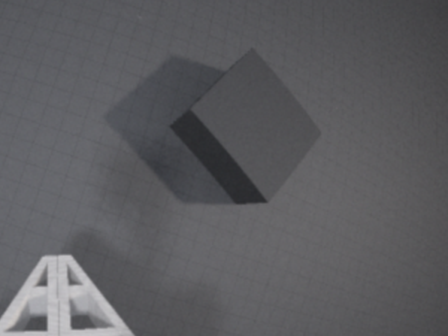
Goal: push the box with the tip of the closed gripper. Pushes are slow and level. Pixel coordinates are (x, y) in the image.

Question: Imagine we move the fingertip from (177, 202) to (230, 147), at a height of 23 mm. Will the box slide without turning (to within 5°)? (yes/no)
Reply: yes
